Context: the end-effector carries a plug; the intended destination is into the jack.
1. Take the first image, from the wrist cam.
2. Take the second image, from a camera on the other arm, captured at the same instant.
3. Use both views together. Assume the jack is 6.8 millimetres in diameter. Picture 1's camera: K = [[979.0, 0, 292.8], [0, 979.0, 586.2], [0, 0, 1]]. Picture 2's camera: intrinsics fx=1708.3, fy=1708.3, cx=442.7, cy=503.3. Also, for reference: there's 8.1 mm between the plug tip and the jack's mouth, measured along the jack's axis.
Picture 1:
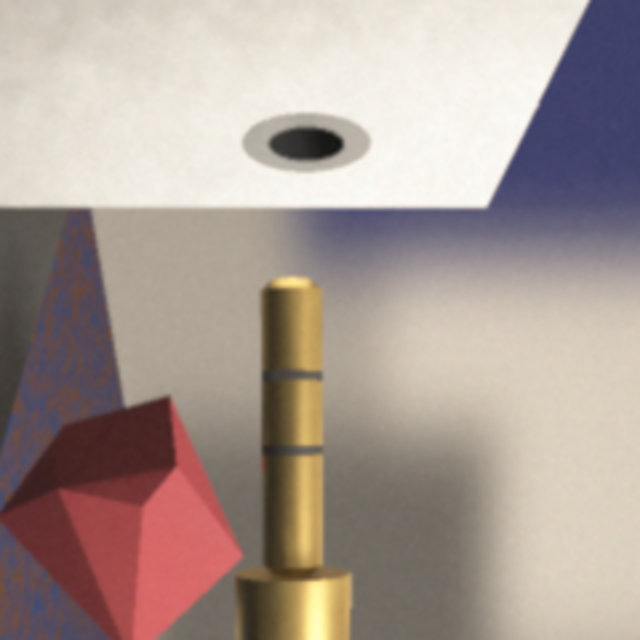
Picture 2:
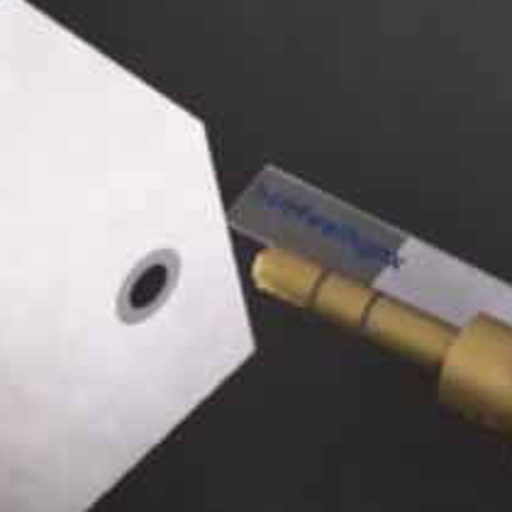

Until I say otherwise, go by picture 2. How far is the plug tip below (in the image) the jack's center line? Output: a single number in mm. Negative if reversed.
-11.3
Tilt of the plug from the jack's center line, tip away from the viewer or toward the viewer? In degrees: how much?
4° toward
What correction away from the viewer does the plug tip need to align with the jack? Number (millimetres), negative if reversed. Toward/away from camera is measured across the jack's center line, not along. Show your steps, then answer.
Picture 2: tip at (263, 261), jack at (148, 286)
Picture 1: tip at (291, 281), jack at (306, 144)
Let g be the gap along the axis, d the offset away from picture 2's camera, and s the offset downward in picture 2
s ≈ -11.3 mm
In picture 2 it looks 9.9 mm out along the axis: 0.86 g + 0.52 d + 0.02 s = 9.9
In picture 1 it looks -1.5 mm across the axis (right is positive): -0.93 d - 0.37 s = -1.5
Solving: g = 8.1 mm, d = 6.1 mm
So: -6.1
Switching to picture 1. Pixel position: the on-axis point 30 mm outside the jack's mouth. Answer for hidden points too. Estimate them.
(306, 482)
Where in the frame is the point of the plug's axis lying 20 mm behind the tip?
(292, 478)
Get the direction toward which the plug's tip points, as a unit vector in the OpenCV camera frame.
[0.00, -0.99, -0.16]
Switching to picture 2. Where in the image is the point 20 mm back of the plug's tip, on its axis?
(395, 324)
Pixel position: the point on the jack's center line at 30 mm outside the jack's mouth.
(321, 413)
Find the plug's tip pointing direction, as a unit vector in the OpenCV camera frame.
[-0.86, -0.44, 0.27]
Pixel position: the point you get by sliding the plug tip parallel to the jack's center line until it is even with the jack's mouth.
(219, 230)
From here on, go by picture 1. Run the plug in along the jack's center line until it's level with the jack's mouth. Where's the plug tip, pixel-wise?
(291, 202)
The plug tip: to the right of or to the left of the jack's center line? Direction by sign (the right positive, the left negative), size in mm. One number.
-1.4
